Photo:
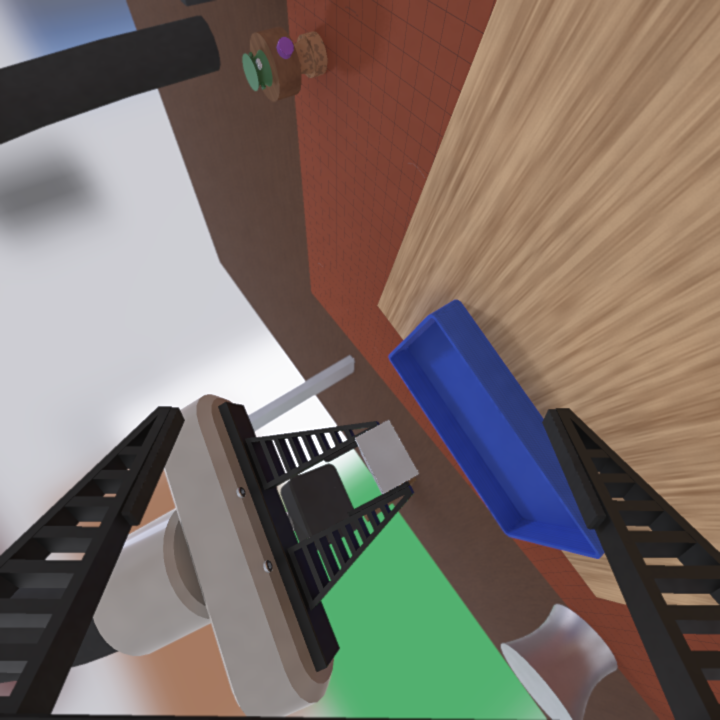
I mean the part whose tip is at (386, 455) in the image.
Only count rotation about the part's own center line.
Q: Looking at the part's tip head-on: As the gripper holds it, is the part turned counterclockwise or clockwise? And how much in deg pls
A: counterclockwise, 2 deg

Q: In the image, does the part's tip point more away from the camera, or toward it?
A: toward

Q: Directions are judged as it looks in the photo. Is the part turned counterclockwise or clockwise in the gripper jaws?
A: counterclockwise

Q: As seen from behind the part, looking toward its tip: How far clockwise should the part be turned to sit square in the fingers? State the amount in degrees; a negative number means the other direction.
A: -2
